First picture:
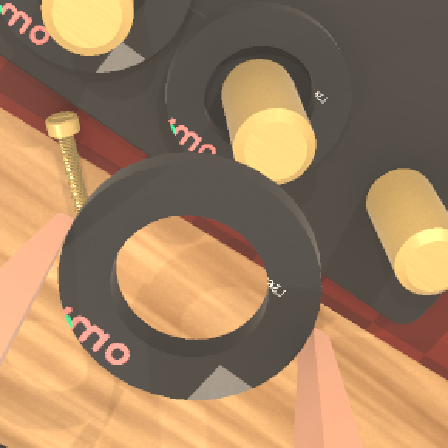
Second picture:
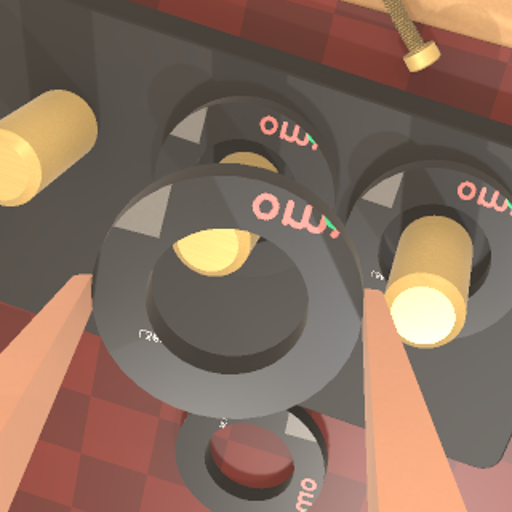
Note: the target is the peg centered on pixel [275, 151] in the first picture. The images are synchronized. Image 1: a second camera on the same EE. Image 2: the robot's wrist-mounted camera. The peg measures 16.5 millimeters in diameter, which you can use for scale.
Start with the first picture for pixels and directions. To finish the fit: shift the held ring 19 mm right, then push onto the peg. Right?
No. Tilt the held ring's back end 7.3 degrees right and 5.6 degrees to the far side, pivoting on its leading end. Then make that move, and slide it straight on.
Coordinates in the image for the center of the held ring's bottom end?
(193, 272)
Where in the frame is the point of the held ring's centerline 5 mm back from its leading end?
(189, 286)
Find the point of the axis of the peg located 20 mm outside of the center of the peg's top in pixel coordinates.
(289, 196)
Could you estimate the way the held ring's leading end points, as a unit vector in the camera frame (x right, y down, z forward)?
[0.03, -0.40, 0.91]
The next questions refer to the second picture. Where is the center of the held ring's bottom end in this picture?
(230, 287)
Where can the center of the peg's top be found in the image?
(207, 242)
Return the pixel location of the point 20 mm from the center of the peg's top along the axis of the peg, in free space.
(176, 286)
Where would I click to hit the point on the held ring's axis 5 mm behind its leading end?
(227, 301)
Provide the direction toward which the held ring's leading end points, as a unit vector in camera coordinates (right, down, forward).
[0.03, -0.40, 0.91]
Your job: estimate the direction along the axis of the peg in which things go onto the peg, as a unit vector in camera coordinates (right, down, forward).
[0.19, -0.39, 0.90]
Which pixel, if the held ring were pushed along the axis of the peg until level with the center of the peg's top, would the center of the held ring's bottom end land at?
(283, 198)
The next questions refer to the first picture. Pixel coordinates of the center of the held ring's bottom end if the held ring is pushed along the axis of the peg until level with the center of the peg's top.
(182, 171)
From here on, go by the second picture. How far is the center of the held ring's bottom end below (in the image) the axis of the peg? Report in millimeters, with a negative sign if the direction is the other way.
-10
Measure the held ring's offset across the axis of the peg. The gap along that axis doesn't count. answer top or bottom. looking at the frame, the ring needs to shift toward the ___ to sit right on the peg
bottom
